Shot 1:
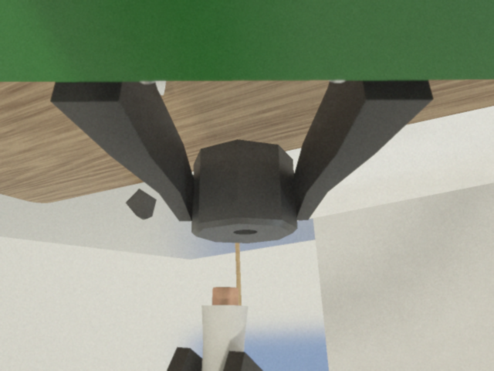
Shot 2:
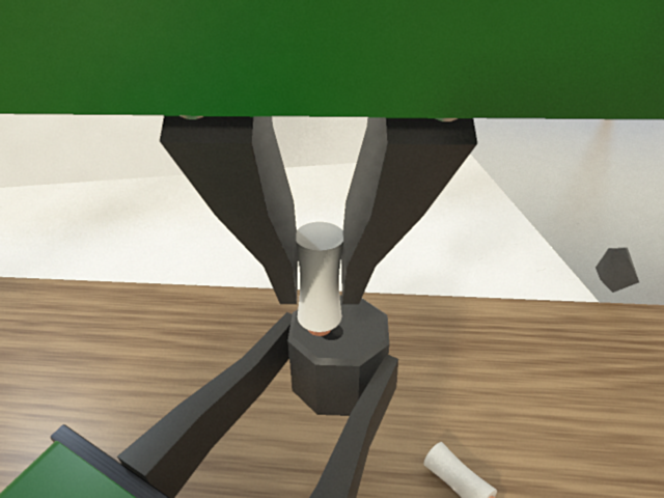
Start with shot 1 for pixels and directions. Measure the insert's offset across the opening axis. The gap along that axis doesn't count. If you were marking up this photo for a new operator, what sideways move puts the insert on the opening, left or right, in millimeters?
Right, 7 mm
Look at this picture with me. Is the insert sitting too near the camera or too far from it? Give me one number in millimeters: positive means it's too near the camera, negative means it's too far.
+18 mm
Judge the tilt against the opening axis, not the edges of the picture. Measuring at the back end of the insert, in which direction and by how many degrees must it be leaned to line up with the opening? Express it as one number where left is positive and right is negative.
-2.0°
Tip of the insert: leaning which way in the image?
Right
